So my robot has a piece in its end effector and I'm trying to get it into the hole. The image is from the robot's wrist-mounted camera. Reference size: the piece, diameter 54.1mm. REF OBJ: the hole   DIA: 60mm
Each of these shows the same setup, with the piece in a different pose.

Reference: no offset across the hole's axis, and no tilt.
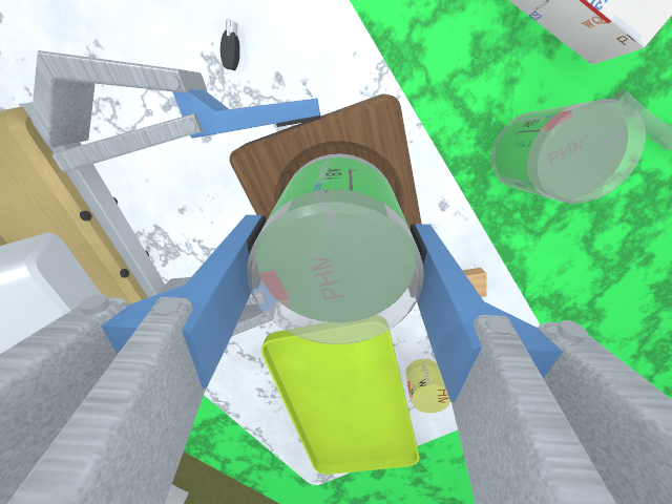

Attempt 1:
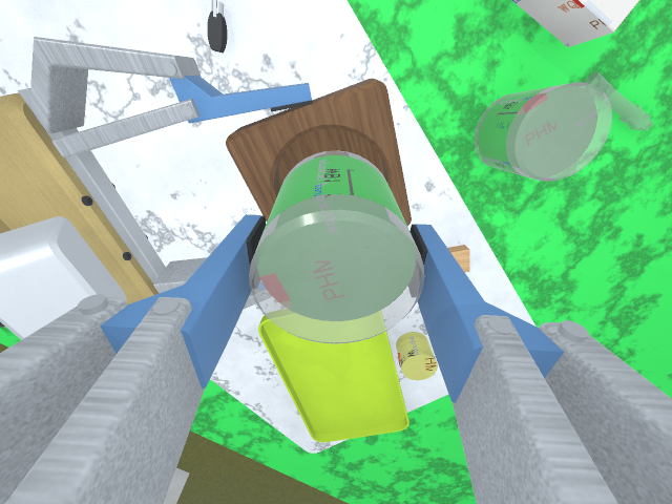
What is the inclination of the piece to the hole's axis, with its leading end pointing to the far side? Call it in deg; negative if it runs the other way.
0
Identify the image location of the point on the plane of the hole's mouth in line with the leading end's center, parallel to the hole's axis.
(334, 195)
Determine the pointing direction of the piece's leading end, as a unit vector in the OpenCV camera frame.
[-0.01, -0.57, 0.82]

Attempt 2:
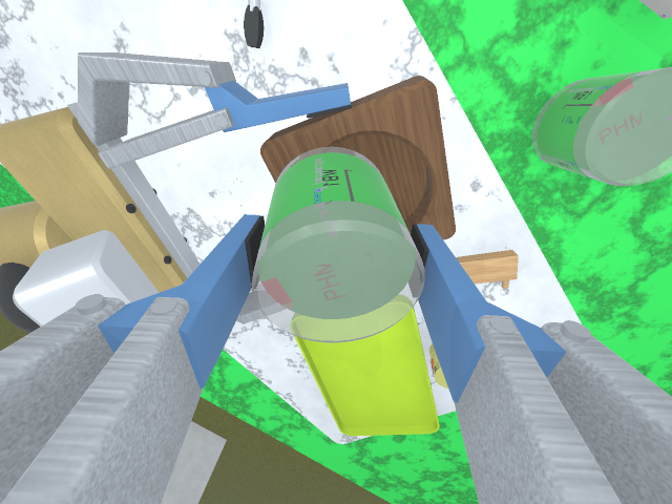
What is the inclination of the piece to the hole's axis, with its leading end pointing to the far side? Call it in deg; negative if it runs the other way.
0
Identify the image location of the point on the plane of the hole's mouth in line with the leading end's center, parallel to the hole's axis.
(331, 198)
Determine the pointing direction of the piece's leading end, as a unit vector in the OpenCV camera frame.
[-0.06, -0.63, 0.77]

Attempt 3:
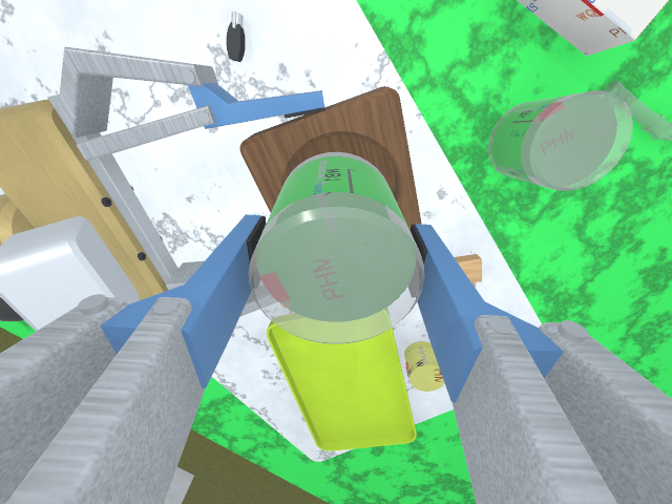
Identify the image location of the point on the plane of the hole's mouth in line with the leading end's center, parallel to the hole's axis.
(336, 197)
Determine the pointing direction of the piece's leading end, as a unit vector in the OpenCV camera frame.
[0.00, -0.55, 0.83]
